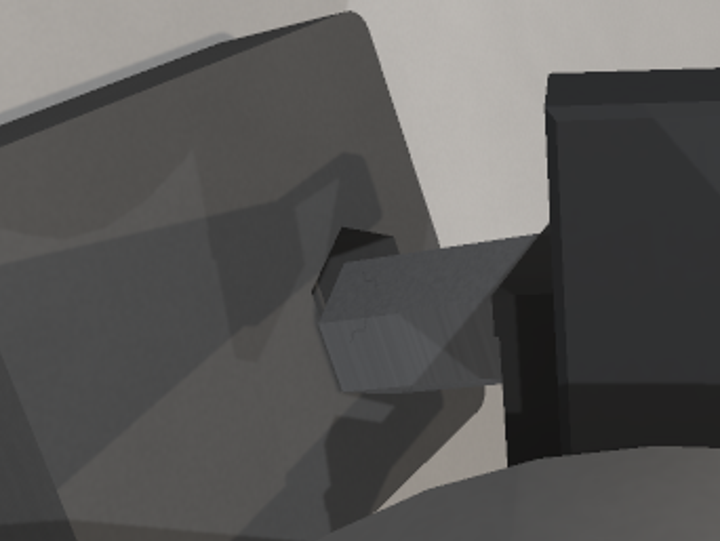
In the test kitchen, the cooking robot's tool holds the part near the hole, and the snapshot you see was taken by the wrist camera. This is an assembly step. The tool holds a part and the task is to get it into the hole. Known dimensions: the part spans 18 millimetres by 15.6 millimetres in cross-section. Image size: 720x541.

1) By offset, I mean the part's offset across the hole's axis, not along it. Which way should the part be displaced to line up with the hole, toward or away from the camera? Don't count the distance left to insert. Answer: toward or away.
away
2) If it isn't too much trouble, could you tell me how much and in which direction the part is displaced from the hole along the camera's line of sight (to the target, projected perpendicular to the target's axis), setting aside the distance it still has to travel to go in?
1 mm toward the camera
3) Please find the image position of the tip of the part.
(367, 329)
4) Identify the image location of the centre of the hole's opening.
(366, 298)
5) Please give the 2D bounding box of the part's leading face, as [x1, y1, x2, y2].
[321, 263, 409, 393]
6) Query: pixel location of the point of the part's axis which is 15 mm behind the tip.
(465, 317)
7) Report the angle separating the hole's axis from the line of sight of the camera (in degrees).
48.8°
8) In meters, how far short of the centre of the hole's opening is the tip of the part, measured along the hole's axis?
0.000 m
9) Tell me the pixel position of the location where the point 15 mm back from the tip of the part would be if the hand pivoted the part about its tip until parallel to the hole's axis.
(464, 320)
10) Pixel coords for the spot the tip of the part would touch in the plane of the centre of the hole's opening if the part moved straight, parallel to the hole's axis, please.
(364, 329)
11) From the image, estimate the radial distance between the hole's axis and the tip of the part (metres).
0.004 m
